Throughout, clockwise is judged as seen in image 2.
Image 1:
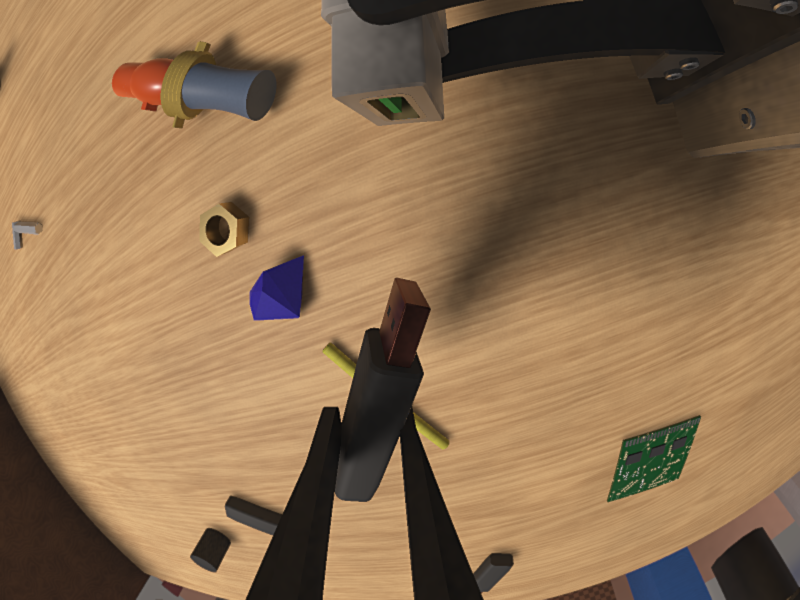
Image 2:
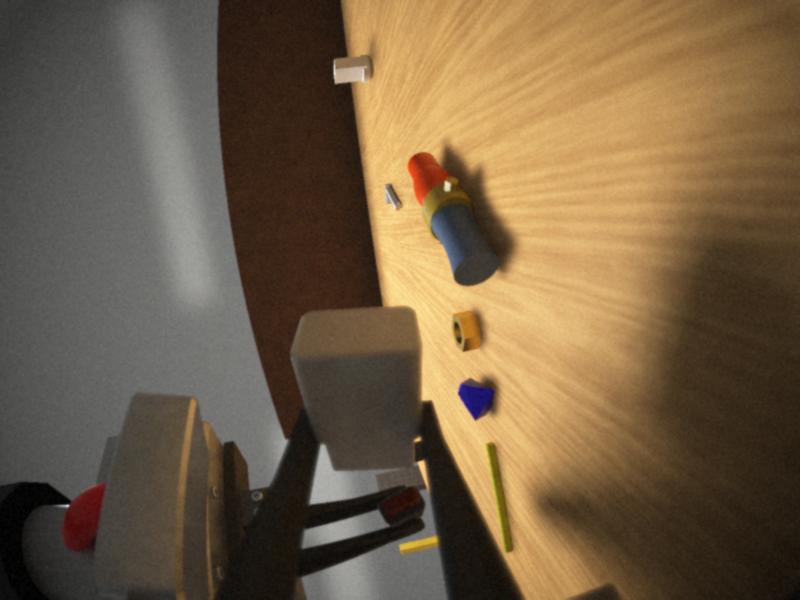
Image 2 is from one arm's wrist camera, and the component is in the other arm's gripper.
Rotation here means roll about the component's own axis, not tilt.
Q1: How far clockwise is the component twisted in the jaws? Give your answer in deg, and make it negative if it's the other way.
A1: -6
